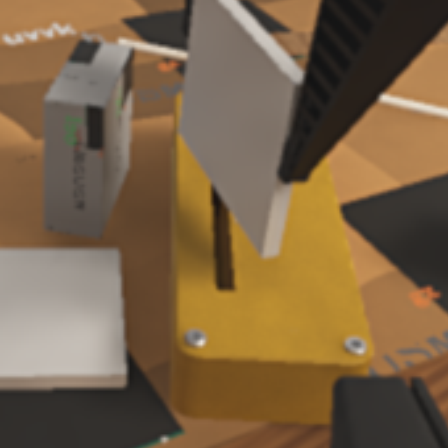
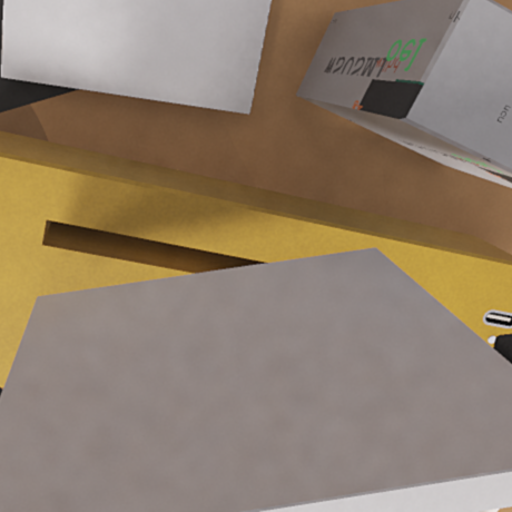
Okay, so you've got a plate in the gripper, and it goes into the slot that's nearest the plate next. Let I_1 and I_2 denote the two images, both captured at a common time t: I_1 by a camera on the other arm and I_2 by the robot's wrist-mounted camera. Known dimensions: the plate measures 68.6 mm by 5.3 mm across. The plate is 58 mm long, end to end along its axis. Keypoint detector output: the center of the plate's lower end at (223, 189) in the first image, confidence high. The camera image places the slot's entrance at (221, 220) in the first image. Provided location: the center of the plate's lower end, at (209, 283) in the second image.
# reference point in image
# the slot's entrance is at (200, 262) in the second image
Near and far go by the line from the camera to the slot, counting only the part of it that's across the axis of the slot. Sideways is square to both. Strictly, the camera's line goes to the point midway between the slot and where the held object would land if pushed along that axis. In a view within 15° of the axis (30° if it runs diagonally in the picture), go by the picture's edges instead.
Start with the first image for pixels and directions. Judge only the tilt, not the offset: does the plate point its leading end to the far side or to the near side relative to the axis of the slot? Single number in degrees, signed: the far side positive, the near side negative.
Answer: 1
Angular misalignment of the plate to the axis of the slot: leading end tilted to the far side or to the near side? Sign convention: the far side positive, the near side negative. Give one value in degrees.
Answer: 1
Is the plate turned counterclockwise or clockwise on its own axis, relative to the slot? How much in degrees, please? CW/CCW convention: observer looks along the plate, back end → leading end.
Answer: Counterclockwise, 21°
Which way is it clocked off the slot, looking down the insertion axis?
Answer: Counterclockwise
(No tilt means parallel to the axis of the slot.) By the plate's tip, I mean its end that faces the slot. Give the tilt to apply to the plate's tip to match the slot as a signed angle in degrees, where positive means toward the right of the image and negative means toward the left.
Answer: +2°
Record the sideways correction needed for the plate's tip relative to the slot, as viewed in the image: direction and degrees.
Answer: Right, 2°
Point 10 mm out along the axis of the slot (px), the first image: (224, 195)
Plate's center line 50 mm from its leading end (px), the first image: (245, 48)
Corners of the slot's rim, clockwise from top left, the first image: (209, 162), (225, 162), (235, 291), (215, 290)
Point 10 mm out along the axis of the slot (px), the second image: (207, 279)
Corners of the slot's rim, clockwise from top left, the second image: (46, 219), (345, 277), (336, 299), (41, 245)
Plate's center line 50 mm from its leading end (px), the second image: (266, 466)
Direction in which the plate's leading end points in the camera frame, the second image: [-0.08, -0.37, 0.92]
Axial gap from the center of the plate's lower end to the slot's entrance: 12 mm
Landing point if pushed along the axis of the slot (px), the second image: (200, 261)
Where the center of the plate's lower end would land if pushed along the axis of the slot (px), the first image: (220, 220)
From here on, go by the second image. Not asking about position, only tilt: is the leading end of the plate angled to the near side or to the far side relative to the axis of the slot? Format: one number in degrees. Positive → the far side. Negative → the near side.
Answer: -1
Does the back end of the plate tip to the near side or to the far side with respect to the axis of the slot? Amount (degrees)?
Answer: Far side, 1°
